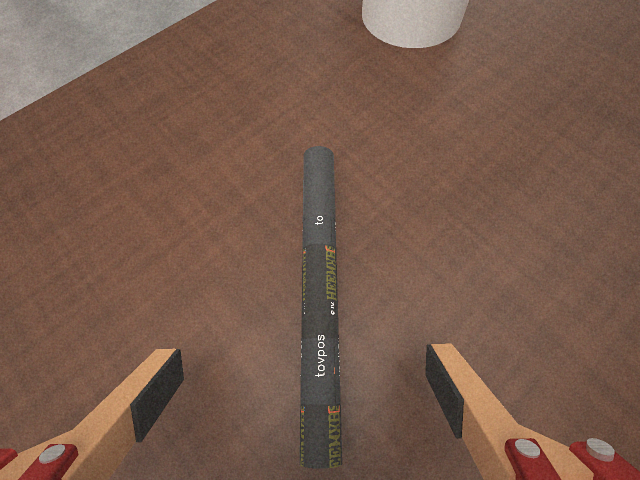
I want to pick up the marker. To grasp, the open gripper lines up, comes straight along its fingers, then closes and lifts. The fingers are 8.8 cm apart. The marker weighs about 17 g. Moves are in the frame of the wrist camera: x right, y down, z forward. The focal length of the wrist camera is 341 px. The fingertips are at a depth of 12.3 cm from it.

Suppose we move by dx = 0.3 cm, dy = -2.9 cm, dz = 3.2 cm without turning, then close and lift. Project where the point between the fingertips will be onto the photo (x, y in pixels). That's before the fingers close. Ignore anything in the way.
[312, 273]

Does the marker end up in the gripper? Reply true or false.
true

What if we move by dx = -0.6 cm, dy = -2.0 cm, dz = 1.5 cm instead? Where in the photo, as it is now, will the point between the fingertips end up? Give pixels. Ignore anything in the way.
[290, 298]

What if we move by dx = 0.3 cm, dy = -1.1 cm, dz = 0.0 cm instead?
[311, 332]

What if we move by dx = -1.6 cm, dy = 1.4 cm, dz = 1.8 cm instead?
[266, 380]

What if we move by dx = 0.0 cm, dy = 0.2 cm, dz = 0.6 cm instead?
[304, 362]

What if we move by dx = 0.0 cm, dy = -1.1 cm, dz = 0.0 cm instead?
[303, 332]

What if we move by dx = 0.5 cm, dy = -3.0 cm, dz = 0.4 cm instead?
[316, 279]
